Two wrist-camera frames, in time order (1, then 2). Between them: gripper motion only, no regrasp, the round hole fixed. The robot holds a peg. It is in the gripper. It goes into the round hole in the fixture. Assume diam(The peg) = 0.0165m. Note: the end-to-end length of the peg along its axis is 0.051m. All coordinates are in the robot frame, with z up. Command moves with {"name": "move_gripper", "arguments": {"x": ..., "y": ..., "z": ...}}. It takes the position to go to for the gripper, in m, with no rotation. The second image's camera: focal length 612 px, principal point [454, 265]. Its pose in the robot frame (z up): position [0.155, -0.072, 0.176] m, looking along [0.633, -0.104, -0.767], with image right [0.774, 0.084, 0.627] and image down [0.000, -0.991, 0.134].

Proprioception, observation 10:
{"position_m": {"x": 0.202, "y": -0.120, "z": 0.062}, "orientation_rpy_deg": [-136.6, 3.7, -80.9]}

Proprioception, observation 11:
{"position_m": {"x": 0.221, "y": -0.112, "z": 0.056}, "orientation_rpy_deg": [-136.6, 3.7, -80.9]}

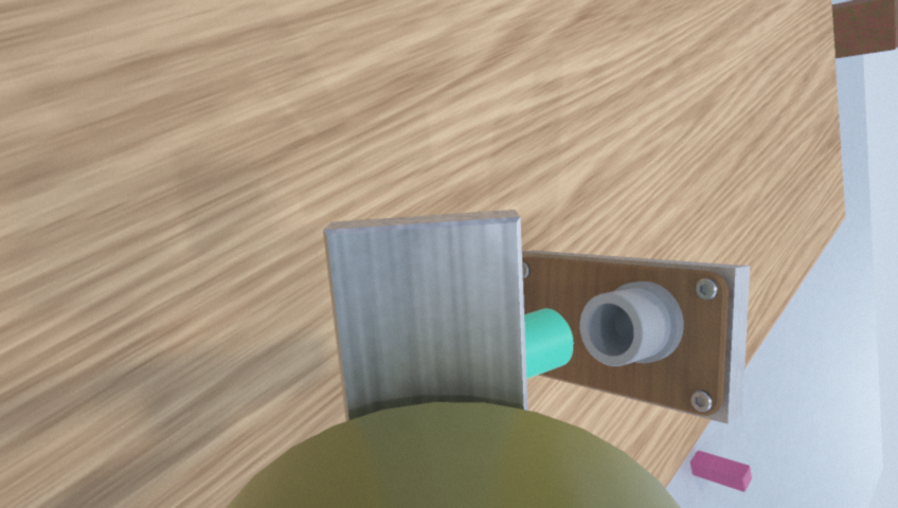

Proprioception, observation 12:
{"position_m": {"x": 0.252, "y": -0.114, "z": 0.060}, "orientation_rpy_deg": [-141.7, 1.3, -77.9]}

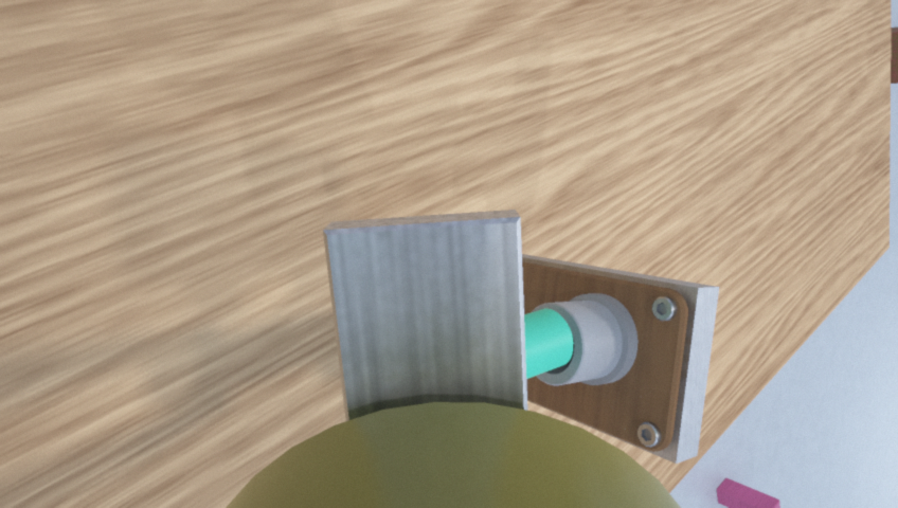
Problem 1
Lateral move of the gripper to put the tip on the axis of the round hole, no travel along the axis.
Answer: {"name": "move_gripper", "arguments": {"x": 0.252, "y": -0.117, "z": 0.057}}
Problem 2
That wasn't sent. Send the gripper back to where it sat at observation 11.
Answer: {"name": "move_gripper", "arguments": {"x": 0.221, "y": -0.112, "z": 0.056}}
